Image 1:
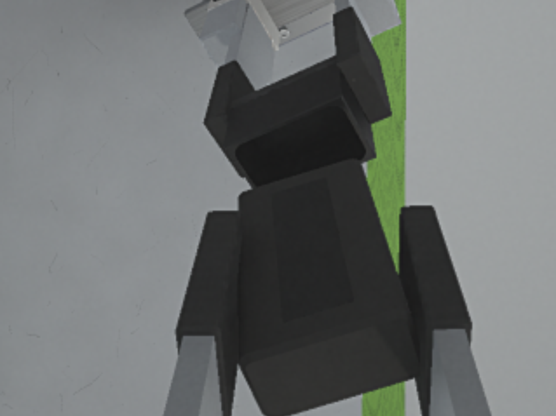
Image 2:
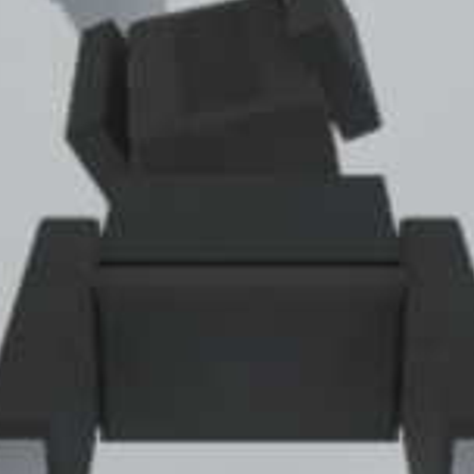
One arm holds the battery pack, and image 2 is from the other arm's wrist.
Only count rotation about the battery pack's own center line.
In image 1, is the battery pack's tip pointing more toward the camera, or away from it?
Away

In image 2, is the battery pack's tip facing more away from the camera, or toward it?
Toward

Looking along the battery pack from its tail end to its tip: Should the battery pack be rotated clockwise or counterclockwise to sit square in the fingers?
Clockwise
